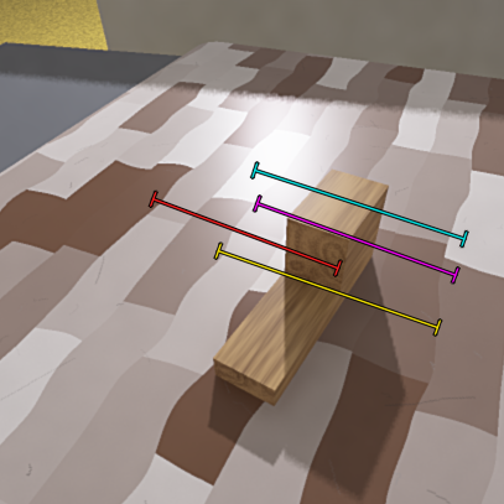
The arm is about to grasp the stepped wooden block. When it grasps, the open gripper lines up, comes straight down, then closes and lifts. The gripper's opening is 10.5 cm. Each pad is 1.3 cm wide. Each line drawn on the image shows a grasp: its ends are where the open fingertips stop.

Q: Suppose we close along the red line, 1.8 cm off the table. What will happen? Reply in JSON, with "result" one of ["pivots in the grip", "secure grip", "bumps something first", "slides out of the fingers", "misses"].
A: {"result": "bumps something first"}
